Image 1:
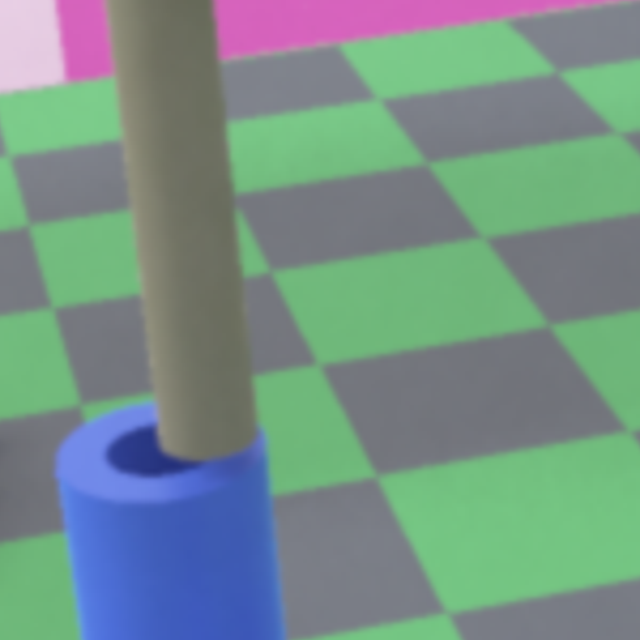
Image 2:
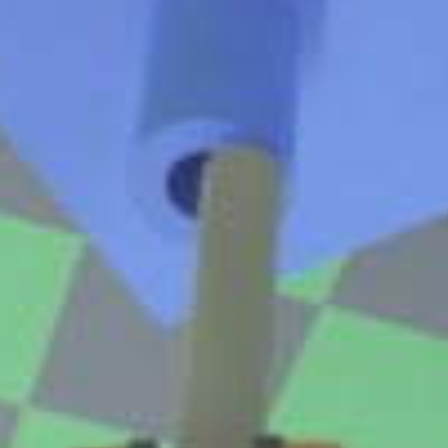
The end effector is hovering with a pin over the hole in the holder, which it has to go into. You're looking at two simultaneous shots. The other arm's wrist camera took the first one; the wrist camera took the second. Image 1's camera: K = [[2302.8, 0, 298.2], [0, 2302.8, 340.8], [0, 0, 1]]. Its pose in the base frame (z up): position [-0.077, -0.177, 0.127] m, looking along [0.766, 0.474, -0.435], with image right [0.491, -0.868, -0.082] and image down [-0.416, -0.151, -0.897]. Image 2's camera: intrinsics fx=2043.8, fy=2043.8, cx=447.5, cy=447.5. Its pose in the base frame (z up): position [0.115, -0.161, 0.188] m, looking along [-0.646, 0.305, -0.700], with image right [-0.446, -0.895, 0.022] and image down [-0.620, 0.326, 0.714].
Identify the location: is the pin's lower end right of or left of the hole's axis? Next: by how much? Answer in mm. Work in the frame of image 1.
3.2 mm right
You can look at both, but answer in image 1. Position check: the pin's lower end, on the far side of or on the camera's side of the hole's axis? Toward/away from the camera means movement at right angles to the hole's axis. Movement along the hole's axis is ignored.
Camera's side
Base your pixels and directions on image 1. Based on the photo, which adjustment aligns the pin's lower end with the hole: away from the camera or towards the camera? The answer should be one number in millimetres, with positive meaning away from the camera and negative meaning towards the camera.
1.6
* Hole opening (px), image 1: (161, 449)
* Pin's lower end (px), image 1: (209, 435)
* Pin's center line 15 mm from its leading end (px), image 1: (184, 218)
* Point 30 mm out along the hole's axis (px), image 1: (106, 1)
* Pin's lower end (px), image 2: (243, 177)
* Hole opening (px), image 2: (210, 187)
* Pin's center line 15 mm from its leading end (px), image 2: (232, 302)
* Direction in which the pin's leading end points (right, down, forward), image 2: [-0.02, -0.71, 0.70]
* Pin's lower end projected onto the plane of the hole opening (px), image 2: (244, 166)
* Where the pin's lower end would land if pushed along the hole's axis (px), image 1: (211, 454)
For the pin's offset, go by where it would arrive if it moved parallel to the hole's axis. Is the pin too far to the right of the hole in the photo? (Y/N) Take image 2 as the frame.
Y
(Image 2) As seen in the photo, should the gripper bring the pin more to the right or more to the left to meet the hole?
It should bring it more to the left.
